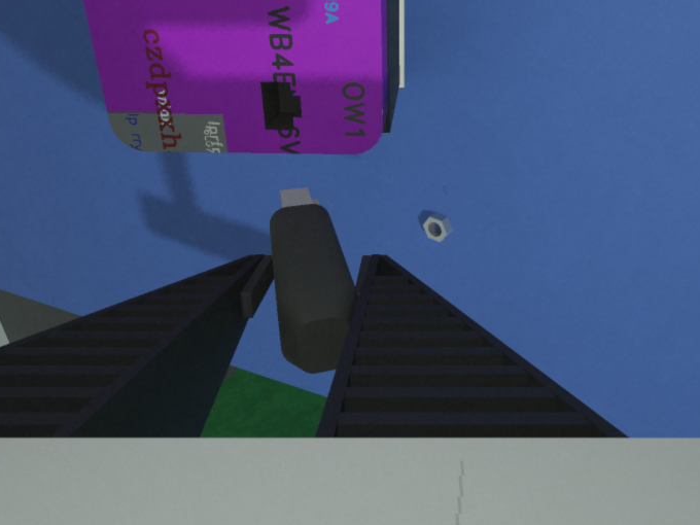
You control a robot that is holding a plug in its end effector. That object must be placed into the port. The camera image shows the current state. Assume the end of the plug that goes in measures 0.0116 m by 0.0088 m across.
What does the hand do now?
Tilt the plug's back end 17.5 degrees left and 3.9 degrees toward the bottom of the picture, pivoting on its tip. Move the plug 4.5 mm left and 24.0 mm toward the top of the picture. Then push it straight in.

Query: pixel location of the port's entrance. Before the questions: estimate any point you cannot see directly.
(277, 106)

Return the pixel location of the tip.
(295, 210)

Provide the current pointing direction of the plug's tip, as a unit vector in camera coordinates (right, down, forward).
[-0.28, -0.30, 0.91]

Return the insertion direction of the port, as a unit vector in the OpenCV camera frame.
[0.02, -0.38, 0.92]

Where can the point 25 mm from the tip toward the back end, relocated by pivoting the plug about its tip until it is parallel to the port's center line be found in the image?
(268, 266)

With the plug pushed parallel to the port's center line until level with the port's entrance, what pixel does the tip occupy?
(303, 195)
